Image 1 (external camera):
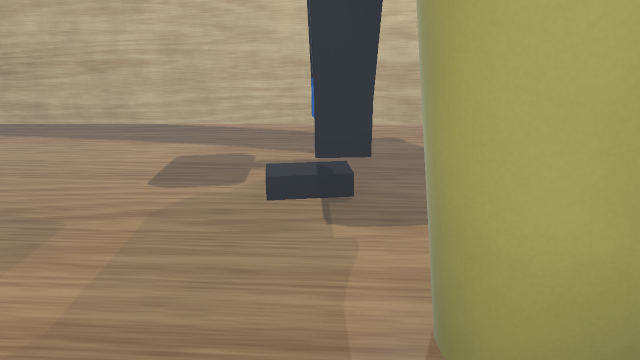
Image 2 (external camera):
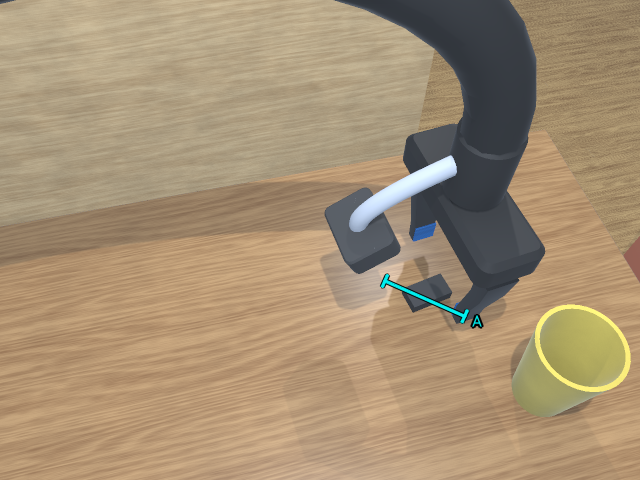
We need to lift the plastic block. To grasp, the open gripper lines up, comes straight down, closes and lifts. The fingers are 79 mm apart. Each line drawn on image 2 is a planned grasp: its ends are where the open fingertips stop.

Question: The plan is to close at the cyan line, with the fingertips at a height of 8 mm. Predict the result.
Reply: It's held firmly, and lifts cleanly.
